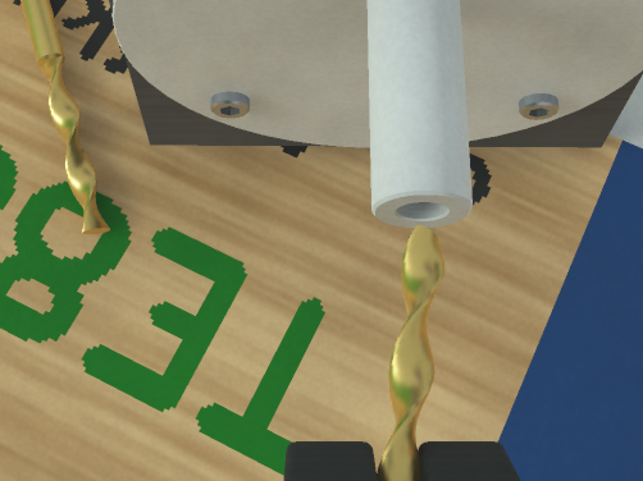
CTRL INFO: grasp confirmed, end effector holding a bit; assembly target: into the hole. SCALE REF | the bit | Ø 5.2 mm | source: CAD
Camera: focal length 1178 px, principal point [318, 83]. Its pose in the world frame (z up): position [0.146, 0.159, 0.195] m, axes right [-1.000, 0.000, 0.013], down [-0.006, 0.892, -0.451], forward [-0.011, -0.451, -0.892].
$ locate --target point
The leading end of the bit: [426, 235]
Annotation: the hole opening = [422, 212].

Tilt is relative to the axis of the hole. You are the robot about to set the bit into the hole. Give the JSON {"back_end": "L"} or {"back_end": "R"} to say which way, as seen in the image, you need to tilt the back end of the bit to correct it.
{"back_end": "R"}

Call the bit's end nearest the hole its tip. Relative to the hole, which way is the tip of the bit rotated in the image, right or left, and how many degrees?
Right, 7.8 degrees

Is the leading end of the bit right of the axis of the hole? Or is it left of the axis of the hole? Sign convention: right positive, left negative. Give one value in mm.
0

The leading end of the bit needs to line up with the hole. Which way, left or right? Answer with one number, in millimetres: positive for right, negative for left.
0

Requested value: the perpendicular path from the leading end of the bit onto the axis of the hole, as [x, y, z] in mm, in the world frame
[0.5, 0.0, 0.5]

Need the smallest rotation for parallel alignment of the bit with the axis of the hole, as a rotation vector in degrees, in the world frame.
[-8, 0, 9]

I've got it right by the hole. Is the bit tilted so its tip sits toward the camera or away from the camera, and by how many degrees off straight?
Tip away from the camera, 8.5°

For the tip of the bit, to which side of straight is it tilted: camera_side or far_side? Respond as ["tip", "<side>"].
["tip", "far_side"]
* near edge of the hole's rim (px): [421, 203]
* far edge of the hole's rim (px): [422, 220]
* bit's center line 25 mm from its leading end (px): [404, 438]
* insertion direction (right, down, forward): [0.00, -0.89, 0.45]
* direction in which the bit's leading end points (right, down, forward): [0.15, -0.81, 0.56]
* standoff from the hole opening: 3 mm
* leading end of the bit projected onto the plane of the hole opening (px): [425, 213]
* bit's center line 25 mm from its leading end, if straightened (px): [436, 448]
